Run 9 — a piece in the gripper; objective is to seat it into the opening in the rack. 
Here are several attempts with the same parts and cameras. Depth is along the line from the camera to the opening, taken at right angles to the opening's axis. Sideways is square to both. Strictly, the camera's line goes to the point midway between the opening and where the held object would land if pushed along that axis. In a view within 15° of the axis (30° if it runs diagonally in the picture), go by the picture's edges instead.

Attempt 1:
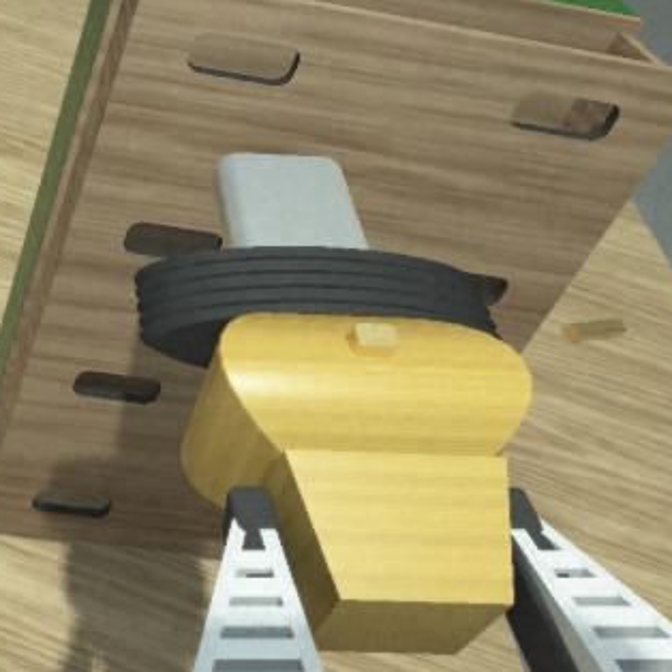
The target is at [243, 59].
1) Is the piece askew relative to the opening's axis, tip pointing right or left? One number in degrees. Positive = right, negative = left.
4

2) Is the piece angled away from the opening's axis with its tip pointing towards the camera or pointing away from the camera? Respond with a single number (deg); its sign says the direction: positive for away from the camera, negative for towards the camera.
-8

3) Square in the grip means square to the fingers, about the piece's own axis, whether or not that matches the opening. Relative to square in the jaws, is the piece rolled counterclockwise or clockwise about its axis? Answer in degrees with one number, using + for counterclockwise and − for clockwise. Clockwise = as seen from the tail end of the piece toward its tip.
-4

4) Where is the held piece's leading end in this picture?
[274, 171]

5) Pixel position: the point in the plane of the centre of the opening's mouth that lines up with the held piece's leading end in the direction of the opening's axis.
[238, 74]

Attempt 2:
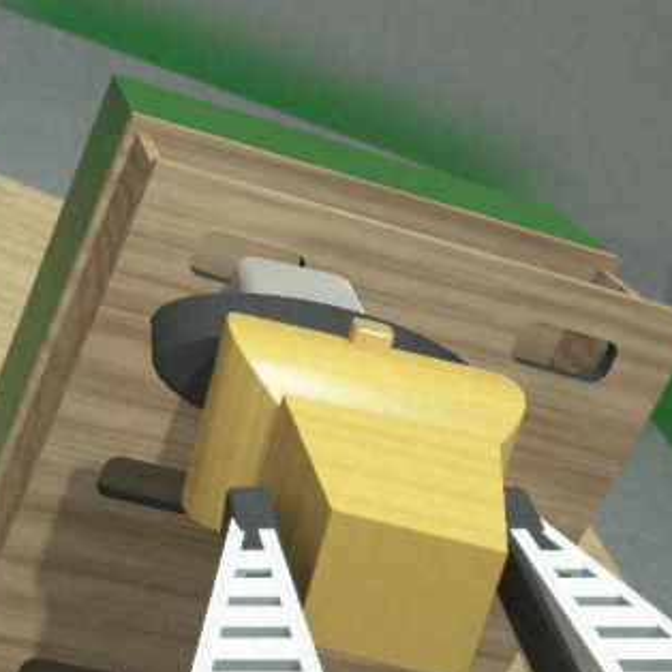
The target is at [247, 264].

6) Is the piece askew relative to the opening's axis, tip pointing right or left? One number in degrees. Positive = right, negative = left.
7

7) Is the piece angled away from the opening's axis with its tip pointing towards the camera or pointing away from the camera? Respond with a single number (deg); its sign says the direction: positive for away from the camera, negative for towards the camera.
9

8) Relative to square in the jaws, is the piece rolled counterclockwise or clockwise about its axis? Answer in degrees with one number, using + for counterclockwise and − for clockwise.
-11

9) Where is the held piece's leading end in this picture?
[289, 286]

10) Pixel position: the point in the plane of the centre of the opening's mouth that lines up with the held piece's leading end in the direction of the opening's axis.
[280, 271]

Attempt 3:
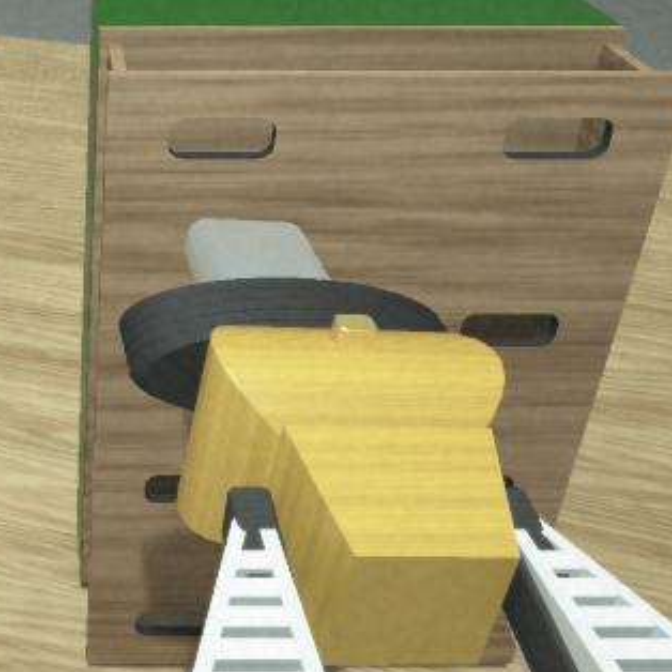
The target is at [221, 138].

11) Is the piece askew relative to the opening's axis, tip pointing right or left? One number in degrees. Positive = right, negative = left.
-4

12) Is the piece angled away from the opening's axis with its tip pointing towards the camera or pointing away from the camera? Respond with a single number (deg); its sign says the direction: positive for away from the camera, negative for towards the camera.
0

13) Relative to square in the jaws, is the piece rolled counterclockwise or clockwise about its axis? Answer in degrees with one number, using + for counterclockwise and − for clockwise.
-6

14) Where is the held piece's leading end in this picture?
[242, 240]

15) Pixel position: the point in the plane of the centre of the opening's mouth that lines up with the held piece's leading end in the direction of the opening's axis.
[213, 157]

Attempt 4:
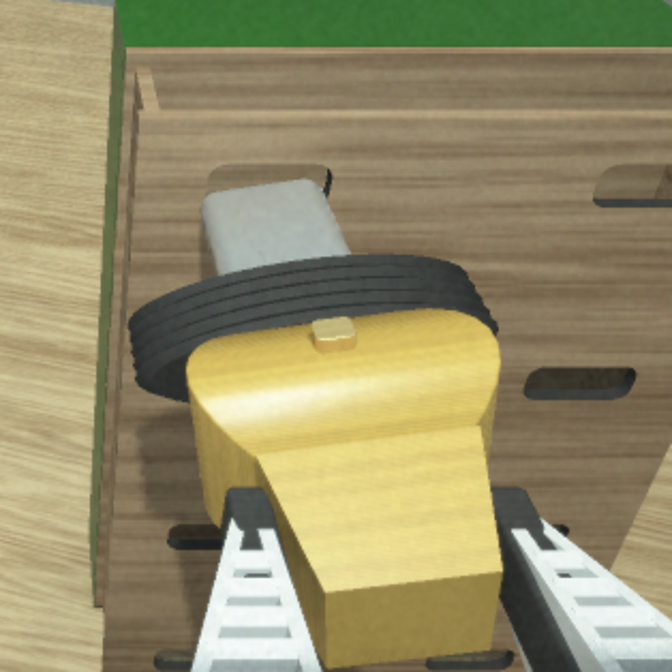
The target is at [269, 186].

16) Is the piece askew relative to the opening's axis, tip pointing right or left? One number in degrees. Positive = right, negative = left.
0

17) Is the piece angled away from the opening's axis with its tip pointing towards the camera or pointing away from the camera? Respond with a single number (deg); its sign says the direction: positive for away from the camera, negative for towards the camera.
-3

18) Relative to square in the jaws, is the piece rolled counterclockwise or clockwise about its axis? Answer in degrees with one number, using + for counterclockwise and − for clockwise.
10

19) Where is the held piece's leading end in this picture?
[259, 203]

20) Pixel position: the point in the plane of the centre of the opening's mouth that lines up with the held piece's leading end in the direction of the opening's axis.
[256, 193]

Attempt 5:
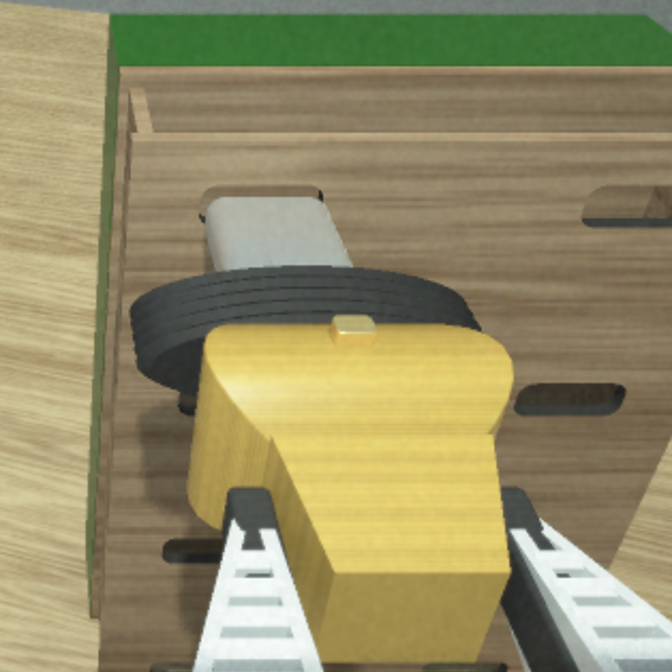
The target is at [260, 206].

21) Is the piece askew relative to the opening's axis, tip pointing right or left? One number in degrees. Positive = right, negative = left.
0

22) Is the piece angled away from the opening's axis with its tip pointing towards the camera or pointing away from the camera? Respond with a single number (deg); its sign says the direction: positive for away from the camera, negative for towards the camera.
0

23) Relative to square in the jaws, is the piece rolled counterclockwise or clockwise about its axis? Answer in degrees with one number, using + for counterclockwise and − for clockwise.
0

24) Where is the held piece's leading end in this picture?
[264, 215]

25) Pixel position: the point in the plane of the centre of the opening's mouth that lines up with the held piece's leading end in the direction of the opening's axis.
[260, 206]

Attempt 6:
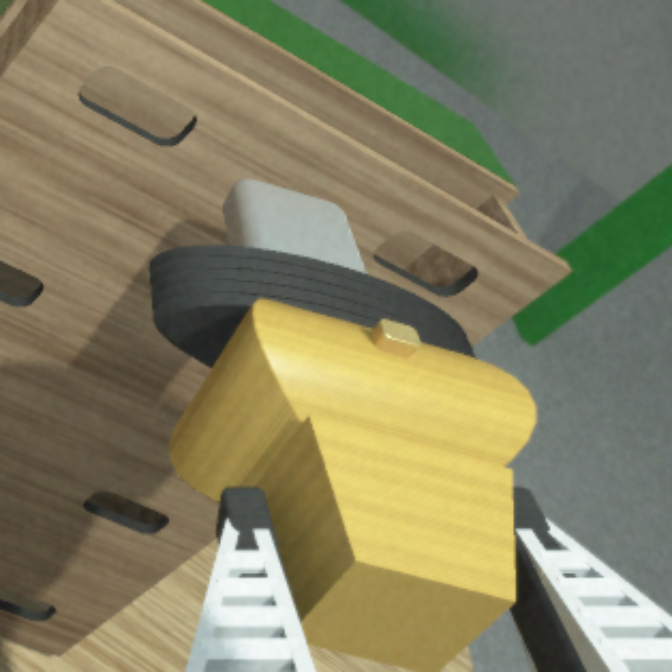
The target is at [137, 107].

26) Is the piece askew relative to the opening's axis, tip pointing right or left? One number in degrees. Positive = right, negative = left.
2

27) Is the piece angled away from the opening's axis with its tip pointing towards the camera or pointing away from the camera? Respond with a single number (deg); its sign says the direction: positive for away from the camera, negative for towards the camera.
1

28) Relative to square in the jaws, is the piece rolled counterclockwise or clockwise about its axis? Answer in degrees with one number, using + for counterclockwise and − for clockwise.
-17

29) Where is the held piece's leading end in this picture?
[282, 208]

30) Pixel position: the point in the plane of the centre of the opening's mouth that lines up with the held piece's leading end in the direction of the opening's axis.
[272, 175]
